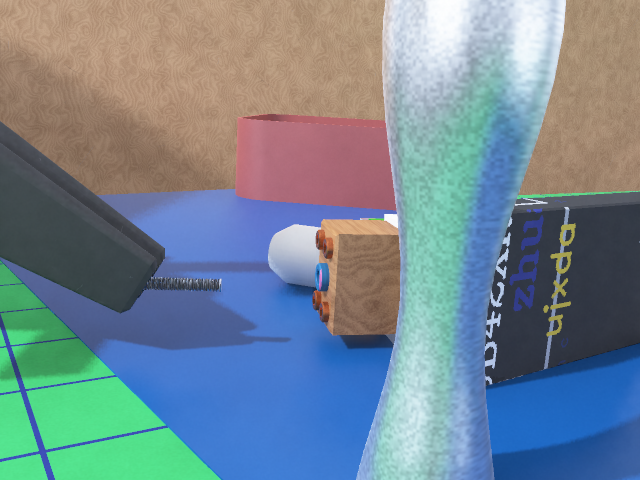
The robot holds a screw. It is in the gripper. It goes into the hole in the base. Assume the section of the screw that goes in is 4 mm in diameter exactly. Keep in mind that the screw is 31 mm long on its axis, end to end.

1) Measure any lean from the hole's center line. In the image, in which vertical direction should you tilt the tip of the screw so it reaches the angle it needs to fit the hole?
Up

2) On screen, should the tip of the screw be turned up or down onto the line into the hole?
up

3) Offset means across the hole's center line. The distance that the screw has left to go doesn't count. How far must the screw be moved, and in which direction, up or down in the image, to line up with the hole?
2.4 mm up

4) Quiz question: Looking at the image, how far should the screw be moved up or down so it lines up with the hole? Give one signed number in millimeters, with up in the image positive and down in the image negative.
+2.4 mm

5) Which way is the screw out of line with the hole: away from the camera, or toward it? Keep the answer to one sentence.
It is out of line toward the camera.

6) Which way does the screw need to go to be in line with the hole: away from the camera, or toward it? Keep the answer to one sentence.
It needs to go away from the camera.

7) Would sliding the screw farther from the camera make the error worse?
No

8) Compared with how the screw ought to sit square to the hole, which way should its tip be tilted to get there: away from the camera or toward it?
Away from the camera

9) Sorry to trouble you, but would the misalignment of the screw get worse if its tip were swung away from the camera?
No
